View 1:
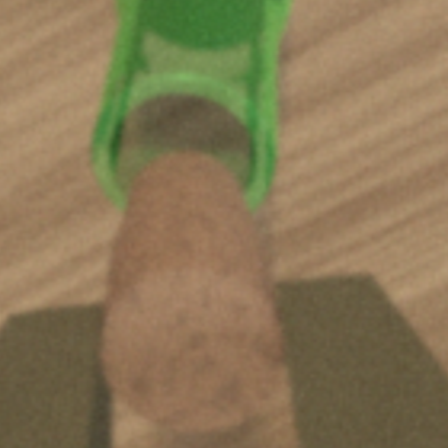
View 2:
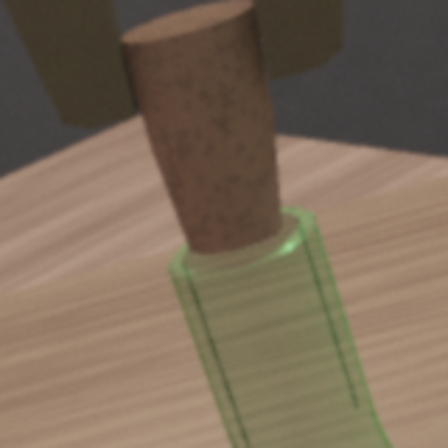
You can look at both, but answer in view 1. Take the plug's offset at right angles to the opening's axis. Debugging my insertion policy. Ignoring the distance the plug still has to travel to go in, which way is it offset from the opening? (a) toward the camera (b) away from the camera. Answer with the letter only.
b
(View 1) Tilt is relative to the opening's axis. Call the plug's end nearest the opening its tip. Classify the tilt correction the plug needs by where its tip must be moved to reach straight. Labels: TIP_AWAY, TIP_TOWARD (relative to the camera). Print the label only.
TIP_TOWARD
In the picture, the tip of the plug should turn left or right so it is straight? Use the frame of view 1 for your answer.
right
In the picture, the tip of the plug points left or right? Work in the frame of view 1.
left
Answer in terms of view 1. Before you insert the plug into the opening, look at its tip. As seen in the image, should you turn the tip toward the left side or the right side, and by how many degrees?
The right side, 4 degrees
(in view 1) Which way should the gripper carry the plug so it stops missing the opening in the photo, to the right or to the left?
It should carry it to the left.
